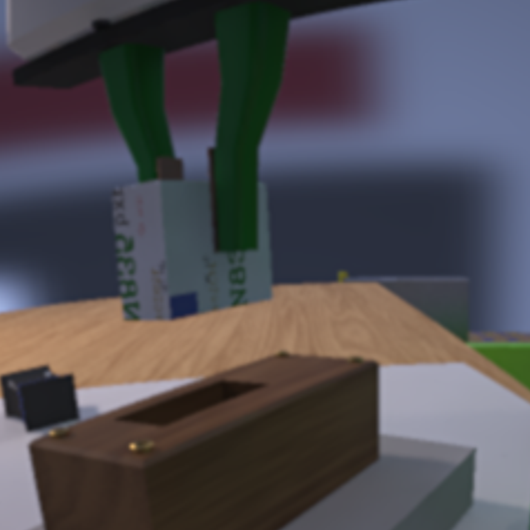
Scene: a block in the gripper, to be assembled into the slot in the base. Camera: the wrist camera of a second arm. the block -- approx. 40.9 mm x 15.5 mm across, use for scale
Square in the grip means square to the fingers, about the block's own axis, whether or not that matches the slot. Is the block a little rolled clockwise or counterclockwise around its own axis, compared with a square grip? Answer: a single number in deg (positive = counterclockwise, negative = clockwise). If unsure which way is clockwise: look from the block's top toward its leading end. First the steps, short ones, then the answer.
Across its leading end, its midline runs from (180, 308) to (226, 308)
Square in the fingers, that would run from (180, 308) to (226, 308)
So it's rolled about 0°
Answer: 0
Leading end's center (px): (202, 308)
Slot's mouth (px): (196, 400)
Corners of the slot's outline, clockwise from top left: (112, 419), (221, 379), (271, 384), (163, 426)
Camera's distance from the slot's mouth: 16.5 cm
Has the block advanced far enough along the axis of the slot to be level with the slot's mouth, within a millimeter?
No
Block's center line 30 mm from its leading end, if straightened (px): (194, 192)
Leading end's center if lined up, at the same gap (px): (188, 314)
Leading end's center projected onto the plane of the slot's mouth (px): (209, 390)
